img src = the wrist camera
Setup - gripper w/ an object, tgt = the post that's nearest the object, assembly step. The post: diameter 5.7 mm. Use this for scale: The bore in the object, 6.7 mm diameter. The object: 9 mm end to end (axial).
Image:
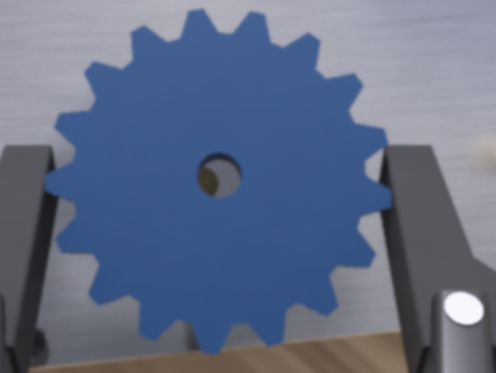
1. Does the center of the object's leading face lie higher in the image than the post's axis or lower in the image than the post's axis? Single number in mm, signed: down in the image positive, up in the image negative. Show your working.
Leading end at (218, 181), post at (201, 184)
Gap along the axis ≈ 5.7 mm
Pushed straight on, it lands at (213, 181)
Its miss has a component of 2.8 px up in the image
Scale that way ≈ 6.18 px/mm
Offset = 2.8 / 6.18 = 0.5 mm
Answer: -0.5
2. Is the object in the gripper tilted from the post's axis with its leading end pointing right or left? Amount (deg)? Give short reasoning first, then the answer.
Leading end at (218, 181)
10 mm back along its center line: (219, 174)
If it were straight, that would be at (229, 181)
The difference has a component of 10.0 px left
At about 6.79 px/mm, that's 10.0 / 6.79 = 1.5 mm
Its rear end leans asin(1.5 / 10) = 9° that way, so its leading end points right
Answer: Right, 9°
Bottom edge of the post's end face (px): (201, 201)
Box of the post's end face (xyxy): [184, 166, 218, 201]
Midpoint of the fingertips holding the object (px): (218, 170)
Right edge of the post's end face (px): (218, 184)
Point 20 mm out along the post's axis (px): (219, 184)
